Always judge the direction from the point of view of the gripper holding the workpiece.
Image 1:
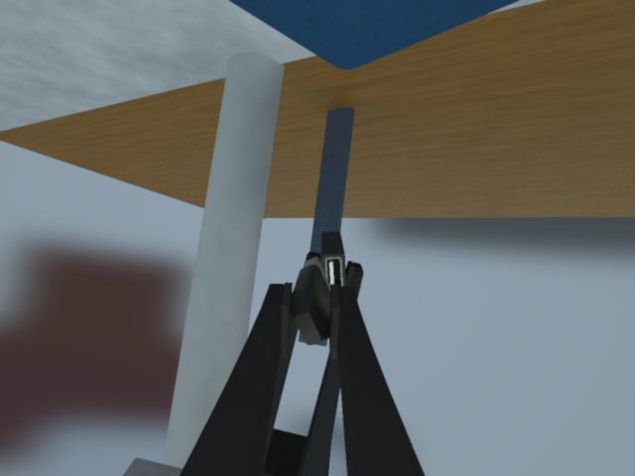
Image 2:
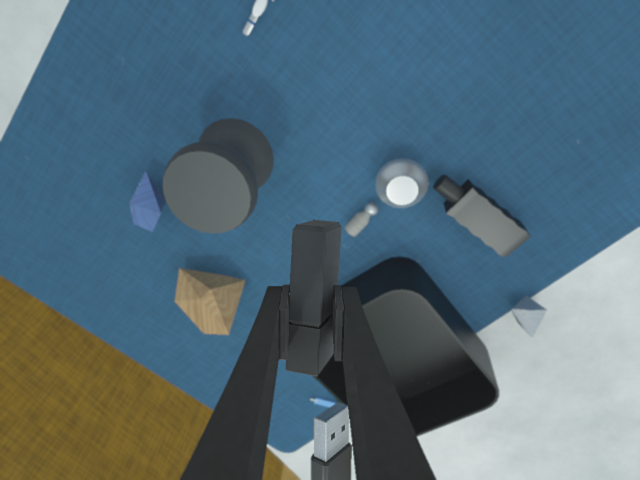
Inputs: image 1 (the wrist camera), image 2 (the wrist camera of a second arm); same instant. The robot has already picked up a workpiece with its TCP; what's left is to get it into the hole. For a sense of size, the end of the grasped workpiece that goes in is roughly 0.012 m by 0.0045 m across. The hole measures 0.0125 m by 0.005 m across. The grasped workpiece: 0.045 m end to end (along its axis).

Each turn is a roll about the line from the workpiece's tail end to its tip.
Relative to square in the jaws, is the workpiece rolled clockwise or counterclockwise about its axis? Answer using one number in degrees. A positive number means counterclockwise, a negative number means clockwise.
26
